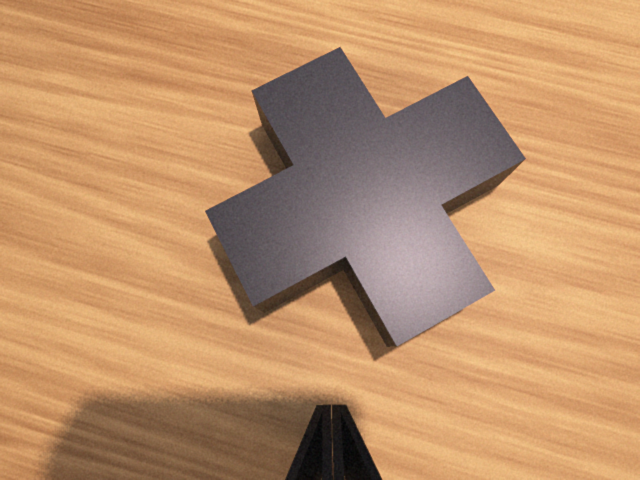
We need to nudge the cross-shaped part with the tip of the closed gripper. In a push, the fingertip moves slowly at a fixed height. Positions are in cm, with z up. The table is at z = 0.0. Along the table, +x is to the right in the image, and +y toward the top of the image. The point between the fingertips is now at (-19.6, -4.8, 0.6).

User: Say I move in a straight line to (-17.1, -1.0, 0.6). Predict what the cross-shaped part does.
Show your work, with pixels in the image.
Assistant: The push goes from (332, 432) to (431, 271).
In the image, it goes mostly up.
The center of mass is at (363, 197).
The push's line passes right of the center of mass.
Pushing up, right of the center of mass, turns it counterclockwise.
Answer: It slides, and turns counterclockwise by about 30° (seen from above).
